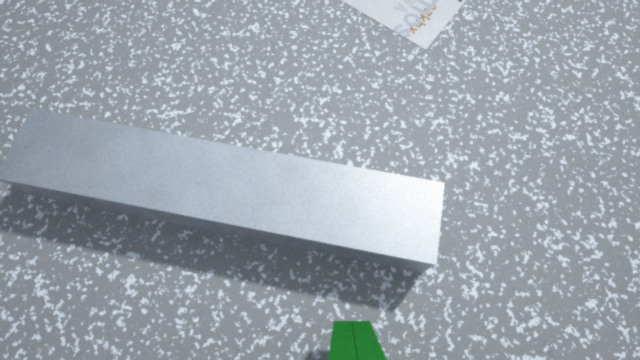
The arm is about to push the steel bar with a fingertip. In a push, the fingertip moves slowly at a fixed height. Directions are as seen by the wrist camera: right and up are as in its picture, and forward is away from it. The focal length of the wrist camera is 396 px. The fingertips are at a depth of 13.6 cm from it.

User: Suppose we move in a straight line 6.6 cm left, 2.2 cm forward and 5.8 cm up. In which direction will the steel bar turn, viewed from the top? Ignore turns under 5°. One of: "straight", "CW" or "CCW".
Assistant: straight

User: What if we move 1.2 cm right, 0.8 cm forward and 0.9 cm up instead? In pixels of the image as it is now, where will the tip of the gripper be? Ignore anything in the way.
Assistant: (382, 298)

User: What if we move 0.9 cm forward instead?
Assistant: (349, 321)
